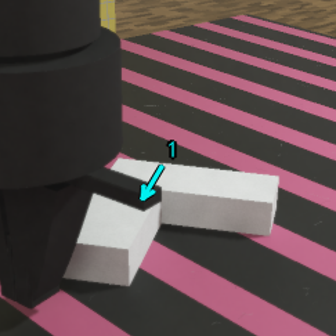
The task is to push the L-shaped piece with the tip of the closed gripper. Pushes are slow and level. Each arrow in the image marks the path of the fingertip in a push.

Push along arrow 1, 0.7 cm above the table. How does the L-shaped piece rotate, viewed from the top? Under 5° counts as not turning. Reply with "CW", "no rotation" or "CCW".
CCW
